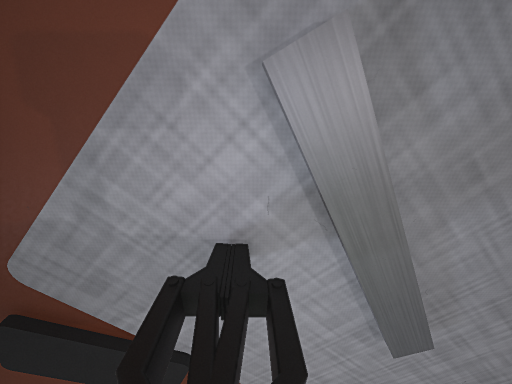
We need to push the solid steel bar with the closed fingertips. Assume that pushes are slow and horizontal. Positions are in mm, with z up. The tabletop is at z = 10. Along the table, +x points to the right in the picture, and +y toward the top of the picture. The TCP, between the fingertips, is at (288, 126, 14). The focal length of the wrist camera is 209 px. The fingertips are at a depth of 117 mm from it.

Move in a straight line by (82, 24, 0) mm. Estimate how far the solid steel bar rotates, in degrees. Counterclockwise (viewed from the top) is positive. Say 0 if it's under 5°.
-22

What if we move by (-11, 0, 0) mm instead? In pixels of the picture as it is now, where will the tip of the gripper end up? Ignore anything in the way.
(211, 254)
